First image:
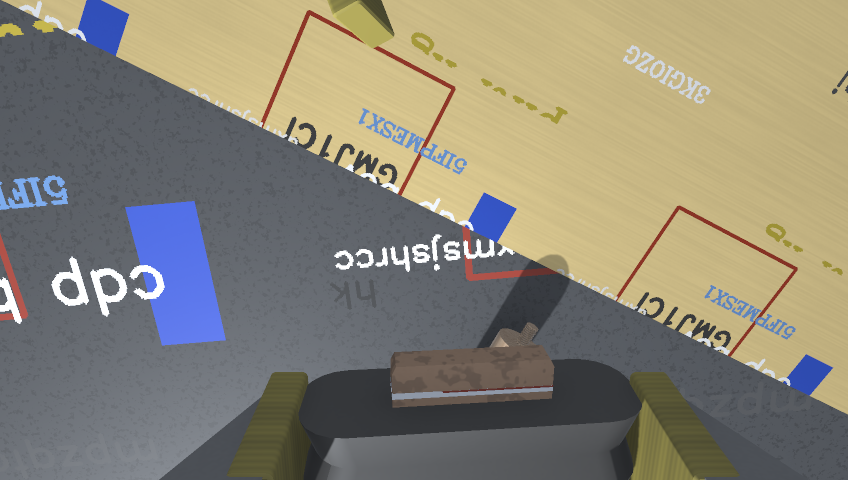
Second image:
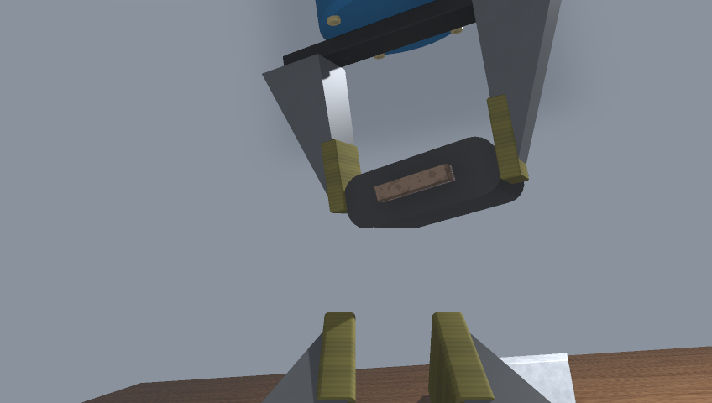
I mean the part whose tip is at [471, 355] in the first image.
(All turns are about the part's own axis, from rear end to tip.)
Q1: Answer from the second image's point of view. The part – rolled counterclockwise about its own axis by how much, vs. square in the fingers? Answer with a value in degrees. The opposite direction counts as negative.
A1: 5.7

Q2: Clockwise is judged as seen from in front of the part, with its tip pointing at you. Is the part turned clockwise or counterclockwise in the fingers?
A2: Counterclockwise
